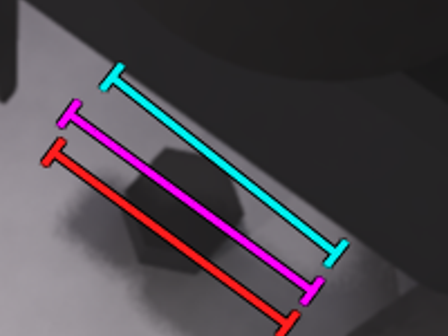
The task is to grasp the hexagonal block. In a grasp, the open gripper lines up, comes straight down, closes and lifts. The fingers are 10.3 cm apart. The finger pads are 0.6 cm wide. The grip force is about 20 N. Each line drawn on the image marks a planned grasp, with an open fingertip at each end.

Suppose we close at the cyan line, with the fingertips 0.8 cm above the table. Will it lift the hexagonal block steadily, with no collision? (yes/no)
no
